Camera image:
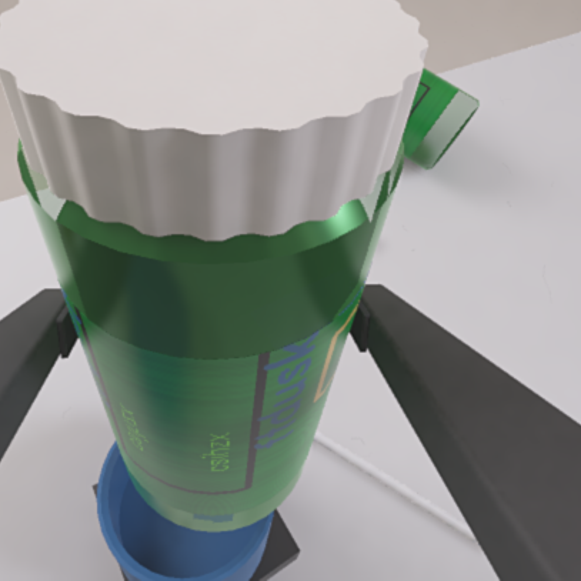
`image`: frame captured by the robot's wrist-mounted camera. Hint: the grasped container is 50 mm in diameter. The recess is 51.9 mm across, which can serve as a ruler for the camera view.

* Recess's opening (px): (187, 481)
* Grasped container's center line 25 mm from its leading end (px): (216, 384)
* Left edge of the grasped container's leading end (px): (131, 438)
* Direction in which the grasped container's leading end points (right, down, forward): [-0.03, 0.71, 0.70]
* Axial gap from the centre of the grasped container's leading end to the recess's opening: 39 mm
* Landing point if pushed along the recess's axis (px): (216, 479)
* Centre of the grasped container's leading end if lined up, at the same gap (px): (181, 431)

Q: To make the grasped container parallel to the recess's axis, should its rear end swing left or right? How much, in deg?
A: 0.0°
